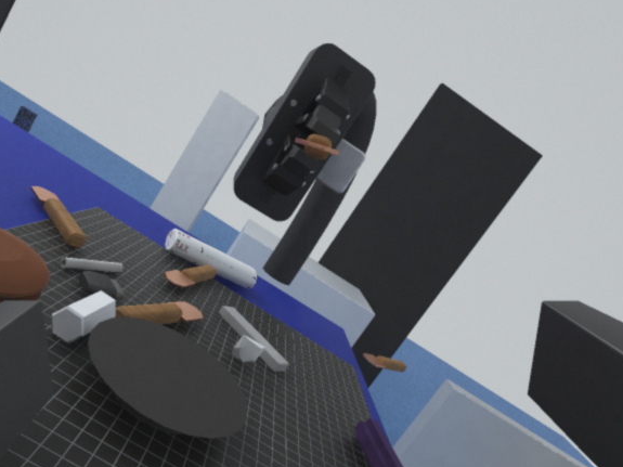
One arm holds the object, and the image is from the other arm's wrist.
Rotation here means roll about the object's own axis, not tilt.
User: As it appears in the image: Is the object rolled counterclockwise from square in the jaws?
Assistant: yes
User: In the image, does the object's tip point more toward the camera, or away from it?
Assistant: toward
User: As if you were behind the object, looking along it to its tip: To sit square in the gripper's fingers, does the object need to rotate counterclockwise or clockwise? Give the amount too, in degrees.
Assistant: 15.5° counterclockwise
